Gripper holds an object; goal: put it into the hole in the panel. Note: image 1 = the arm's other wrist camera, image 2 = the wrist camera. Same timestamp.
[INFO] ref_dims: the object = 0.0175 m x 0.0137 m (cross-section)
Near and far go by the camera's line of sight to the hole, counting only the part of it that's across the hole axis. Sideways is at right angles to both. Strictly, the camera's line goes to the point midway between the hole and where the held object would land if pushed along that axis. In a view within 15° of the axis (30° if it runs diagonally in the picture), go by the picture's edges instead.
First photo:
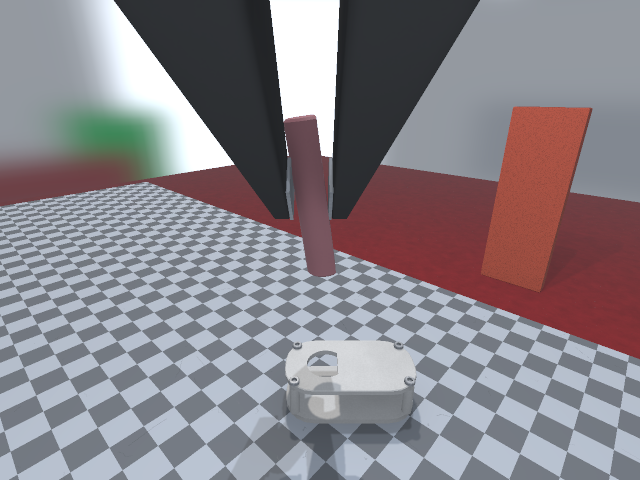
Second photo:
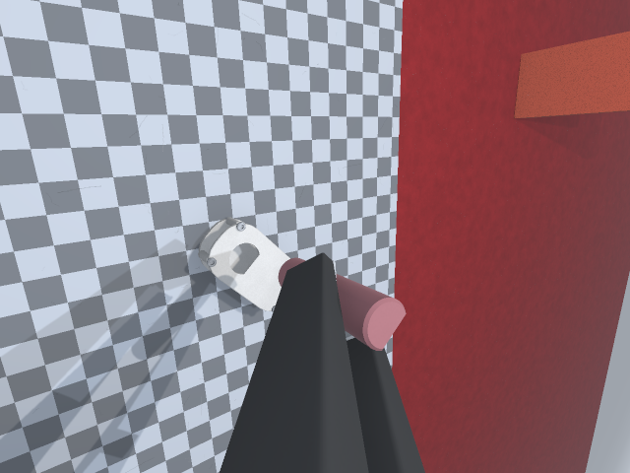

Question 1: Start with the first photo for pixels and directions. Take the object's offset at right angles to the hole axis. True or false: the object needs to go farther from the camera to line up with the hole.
False

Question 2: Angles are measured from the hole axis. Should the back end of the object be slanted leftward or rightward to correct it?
It should be slanted rightward.
